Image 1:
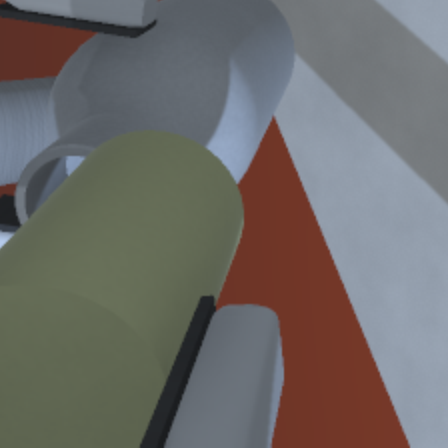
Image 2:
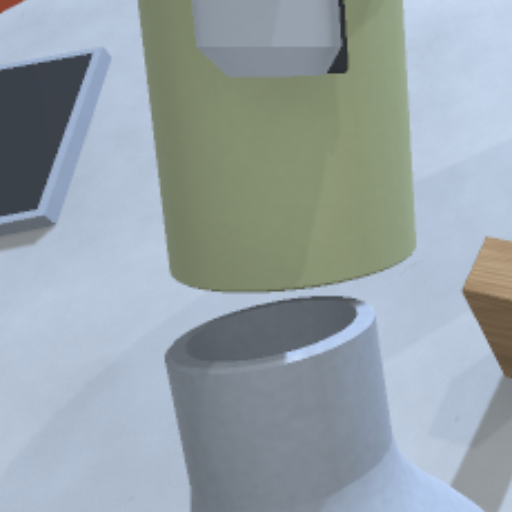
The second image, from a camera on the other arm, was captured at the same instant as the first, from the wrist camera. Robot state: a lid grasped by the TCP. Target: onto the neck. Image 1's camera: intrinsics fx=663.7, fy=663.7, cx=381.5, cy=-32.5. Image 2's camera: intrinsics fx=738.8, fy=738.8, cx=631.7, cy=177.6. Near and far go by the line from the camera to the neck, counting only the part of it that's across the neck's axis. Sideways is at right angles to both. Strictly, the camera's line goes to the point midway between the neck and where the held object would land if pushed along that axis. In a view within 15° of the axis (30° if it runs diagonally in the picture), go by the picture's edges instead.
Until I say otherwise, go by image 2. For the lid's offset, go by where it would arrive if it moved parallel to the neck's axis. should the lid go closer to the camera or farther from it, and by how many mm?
closer to the camera, 10.6 mm
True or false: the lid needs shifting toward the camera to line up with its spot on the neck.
True
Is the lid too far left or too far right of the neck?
right
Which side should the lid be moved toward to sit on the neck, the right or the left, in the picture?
left
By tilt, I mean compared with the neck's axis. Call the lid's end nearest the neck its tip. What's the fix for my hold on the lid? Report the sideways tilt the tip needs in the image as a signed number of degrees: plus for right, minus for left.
3.6°
